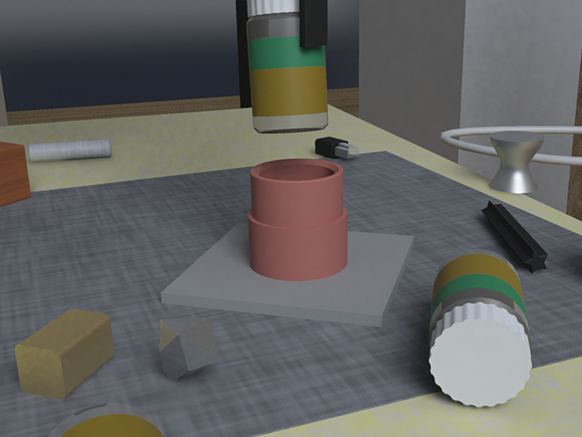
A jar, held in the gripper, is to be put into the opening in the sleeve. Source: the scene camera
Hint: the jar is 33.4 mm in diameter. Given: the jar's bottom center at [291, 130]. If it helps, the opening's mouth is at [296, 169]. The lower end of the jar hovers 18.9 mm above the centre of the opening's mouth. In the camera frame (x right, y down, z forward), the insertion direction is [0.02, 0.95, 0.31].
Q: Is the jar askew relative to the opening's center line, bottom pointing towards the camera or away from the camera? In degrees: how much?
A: 7.9° towards
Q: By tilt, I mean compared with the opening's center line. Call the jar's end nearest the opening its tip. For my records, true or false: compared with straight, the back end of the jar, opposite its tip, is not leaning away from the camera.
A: False
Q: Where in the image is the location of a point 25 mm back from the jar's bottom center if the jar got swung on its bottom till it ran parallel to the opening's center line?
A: [289, 73]
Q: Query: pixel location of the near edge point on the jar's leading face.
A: [290, 133]
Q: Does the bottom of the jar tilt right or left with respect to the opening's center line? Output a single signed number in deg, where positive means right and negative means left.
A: +2.0
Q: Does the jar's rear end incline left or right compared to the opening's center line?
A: left
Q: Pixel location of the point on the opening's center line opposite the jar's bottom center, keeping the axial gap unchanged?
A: [295, 128]
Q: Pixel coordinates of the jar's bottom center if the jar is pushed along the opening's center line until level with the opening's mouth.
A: [292, 172]
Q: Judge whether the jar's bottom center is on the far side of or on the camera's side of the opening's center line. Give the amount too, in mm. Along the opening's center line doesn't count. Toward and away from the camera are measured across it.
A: 4.7 mm to the camera's side
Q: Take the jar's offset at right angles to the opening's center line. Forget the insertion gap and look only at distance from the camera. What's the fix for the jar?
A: Move it away from the camera.
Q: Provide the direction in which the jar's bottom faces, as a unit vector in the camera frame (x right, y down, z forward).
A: [0.06, 0.98, 0.18]
